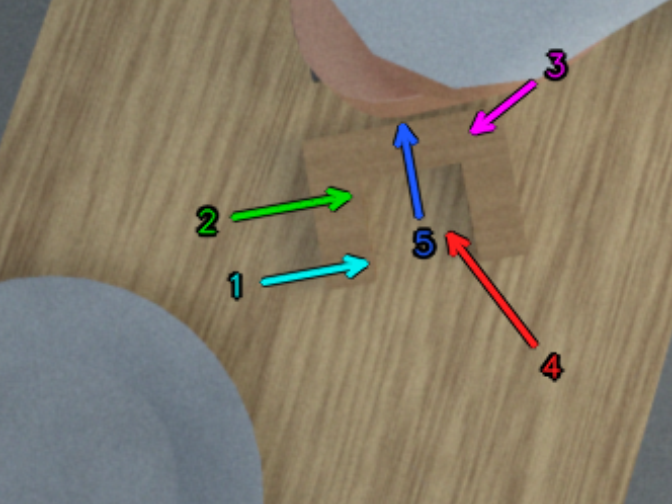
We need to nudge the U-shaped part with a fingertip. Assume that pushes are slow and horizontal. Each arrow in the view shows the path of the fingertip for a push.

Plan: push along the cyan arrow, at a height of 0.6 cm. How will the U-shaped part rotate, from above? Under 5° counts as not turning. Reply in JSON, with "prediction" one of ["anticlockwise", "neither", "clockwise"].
{"prediction": "anticlockwise"}
